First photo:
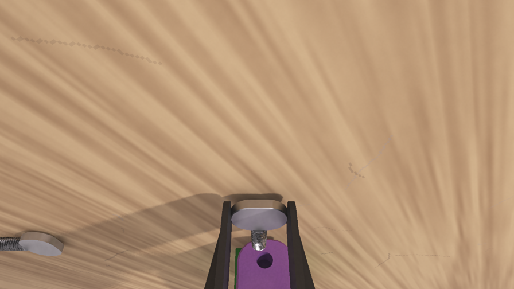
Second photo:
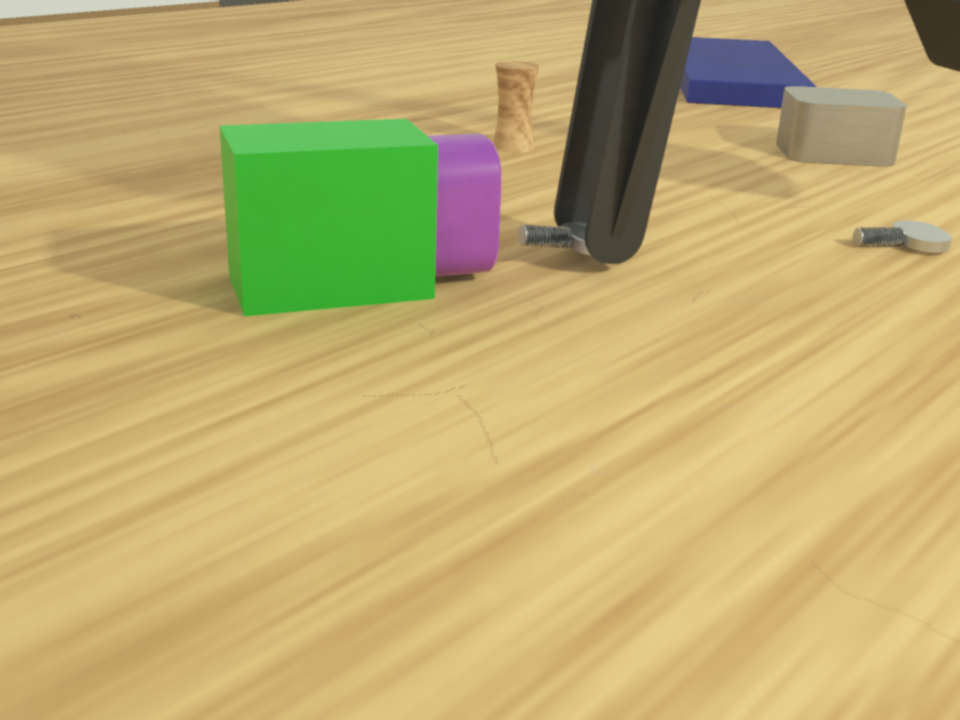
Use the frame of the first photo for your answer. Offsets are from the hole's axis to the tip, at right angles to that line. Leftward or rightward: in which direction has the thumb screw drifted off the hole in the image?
Leftward

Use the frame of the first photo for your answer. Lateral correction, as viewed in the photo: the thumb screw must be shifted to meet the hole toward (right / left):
Right

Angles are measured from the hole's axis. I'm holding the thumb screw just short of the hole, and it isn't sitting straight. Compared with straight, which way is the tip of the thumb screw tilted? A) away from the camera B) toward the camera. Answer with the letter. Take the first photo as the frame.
B

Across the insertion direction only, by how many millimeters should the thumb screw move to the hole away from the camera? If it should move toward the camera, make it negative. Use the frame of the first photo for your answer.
-2.2 mm

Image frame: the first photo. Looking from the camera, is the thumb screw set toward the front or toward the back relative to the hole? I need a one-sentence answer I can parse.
It is set toward the back.
